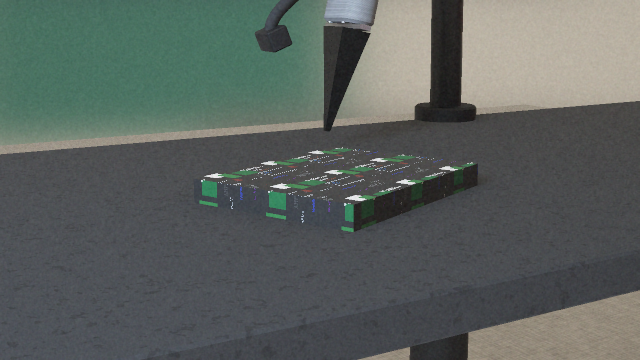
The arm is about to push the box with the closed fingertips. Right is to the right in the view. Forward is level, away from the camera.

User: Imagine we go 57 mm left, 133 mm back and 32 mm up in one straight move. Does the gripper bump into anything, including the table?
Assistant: No.
